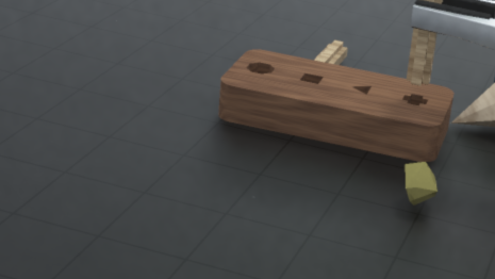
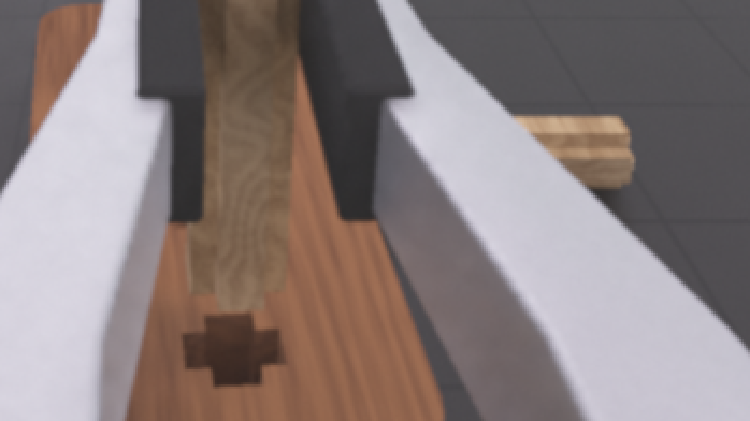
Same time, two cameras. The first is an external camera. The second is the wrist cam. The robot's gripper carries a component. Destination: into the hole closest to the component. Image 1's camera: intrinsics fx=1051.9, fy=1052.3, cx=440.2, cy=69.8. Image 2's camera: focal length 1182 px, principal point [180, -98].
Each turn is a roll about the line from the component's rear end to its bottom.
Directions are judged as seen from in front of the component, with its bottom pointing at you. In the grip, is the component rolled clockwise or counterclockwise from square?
clockwise
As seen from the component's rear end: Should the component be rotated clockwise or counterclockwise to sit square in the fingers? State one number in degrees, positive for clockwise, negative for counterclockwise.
3
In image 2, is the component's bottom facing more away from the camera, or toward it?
away
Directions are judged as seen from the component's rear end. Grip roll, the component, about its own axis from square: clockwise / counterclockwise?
counterclockwise
